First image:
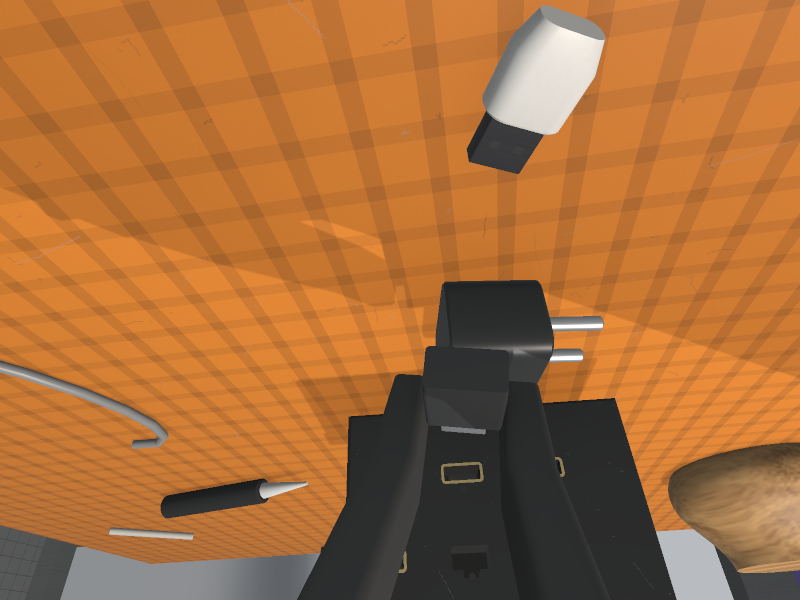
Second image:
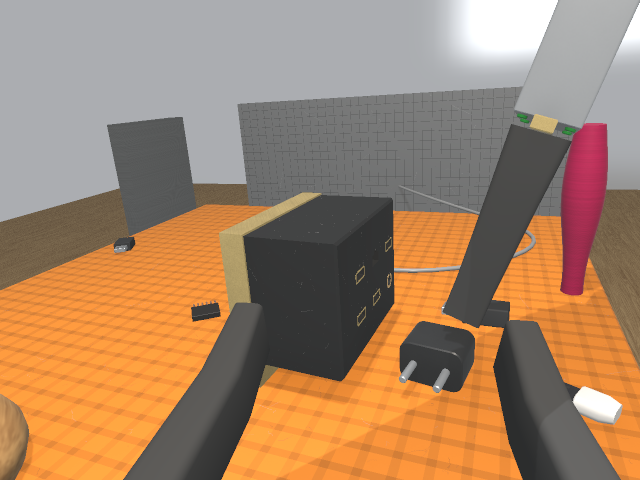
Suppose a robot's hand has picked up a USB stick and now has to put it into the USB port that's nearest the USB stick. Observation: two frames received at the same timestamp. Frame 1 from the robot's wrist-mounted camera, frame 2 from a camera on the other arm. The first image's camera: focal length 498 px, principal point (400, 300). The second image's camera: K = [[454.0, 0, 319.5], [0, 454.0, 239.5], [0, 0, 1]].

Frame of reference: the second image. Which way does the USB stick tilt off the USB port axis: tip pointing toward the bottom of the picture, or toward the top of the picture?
down
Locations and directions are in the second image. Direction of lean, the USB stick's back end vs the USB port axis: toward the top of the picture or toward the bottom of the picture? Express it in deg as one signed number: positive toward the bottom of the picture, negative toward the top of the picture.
-1.6
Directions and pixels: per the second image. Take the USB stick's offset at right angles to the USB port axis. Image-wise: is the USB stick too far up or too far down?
Too far down
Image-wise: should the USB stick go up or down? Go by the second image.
Up
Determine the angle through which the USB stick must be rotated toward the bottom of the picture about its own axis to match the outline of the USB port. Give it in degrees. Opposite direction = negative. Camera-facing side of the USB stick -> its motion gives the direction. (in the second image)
8.5
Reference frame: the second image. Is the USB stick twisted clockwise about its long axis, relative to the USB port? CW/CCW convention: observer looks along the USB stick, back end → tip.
yes
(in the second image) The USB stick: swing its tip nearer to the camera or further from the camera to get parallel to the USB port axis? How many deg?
1.1° nearer
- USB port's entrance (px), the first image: (461, 472)
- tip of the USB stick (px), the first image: (463, 425)
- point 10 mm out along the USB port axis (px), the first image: (462, 463)
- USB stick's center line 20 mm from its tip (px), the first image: (464, 397)
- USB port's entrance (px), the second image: (376, 296)
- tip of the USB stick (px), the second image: (443, 307)
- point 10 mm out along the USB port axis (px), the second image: (391, 299)
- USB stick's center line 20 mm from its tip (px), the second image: (478, 311)
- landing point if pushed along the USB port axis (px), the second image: (376, 298)
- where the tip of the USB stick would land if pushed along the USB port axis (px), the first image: (462, 470)
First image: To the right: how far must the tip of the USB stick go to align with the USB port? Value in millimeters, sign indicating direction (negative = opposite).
-0.2
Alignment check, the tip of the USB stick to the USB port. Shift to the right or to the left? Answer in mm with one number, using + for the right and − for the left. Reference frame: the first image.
-0.2
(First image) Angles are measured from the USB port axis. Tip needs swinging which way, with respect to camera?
Toward the camera.
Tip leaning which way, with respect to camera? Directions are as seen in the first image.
Away from the camera.
